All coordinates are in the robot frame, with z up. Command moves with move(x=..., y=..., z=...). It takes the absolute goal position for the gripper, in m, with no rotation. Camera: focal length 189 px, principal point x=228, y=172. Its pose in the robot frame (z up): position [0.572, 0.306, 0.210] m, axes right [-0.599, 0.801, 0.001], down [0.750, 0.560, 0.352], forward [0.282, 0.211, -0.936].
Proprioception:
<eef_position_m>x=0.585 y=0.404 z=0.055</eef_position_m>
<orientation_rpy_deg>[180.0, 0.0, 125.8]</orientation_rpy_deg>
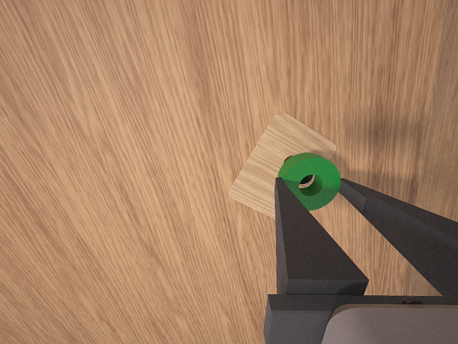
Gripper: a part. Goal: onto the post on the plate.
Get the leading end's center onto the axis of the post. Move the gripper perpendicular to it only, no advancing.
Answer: move(x=0.583, y=0.404, z=0.055)
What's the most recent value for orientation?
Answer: [180.0, 0.0, 125.8]
